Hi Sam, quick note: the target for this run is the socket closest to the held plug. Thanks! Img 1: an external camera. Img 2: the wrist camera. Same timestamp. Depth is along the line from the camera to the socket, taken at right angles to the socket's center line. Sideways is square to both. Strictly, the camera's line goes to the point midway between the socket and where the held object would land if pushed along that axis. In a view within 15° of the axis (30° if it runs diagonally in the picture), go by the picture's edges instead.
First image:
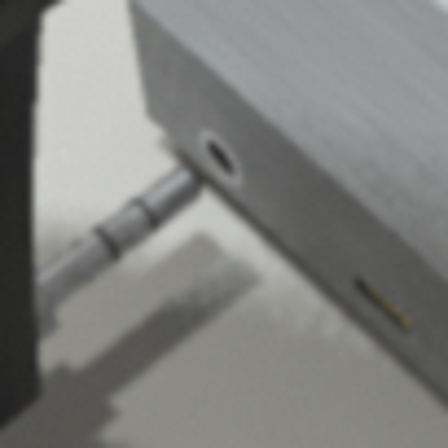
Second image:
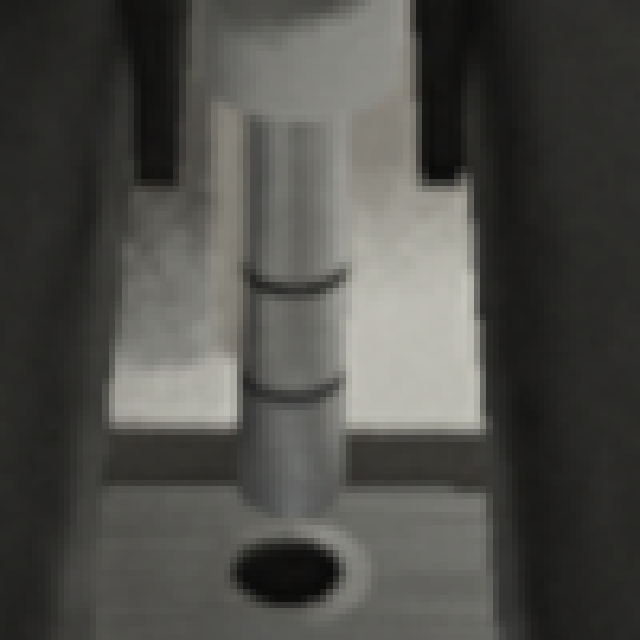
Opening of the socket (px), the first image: (221, 158)
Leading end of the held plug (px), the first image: (192, 179)
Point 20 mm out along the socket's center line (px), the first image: (118, 235)
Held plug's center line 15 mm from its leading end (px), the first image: (114, 237)
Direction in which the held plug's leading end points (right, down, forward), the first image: [0.73, -0.49, 0.48]
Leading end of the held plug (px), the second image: (289, 496)
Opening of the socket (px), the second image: (287, 572)
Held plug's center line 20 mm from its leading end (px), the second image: (294, 216)
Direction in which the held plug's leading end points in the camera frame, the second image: [-0.02, 0.90, 0.44]
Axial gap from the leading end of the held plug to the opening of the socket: 0.57 cm
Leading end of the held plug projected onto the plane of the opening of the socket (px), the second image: (287, 572)
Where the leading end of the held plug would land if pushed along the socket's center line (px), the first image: (221, 158)
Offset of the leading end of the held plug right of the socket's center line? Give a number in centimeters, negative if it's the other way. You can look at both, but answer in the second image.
0.00
